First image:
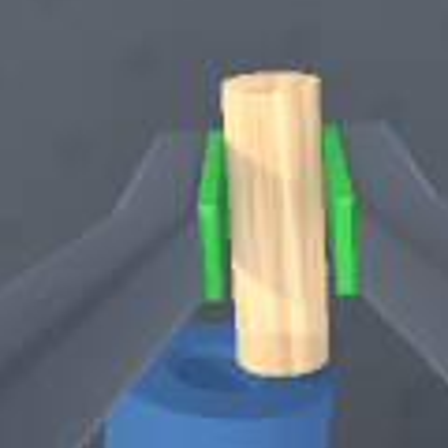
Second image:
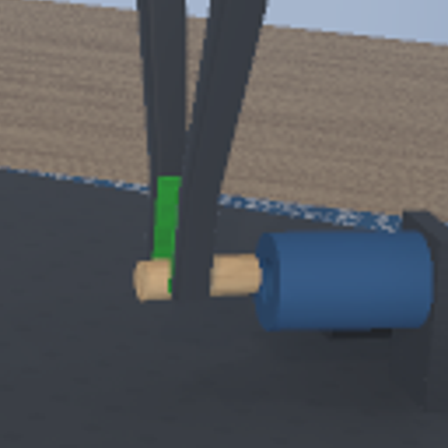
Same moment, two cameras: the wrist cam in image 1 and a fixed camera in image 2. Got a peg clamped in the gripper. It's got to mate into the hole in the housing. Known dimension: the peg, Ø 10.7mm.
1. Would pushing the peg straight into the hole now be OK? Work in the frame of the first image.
Not yet. Swing the peg's back end 8° to the right, pivoting on its leading end. Shift the peg 7.1 mm to the left. Then push it straight in.
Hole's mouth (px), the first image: (221, 367)
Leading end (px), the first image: (283, 356)
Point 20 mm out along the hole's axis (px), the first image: (235, 206)
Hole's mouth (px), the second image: (266, 281)
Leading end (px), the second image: (252, 273)
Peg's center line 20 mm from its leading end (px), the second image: (186, 277)
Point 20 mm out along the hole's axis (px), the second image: (196, 282)
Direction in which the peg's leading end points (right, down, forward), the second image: [0.90, -0.01, 0.43]
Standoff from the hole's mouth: 2.0 mm
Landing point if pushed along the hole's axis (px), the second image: (259, 273)
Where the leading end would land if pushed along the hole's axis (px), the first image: (281, 371)
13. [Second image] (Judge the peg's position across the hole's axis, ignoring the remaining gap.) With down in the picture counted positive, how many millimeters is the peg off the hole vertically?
-2.1 mm
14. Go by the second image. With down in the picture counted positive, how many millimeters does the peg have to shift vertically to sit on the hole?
2.1 mm
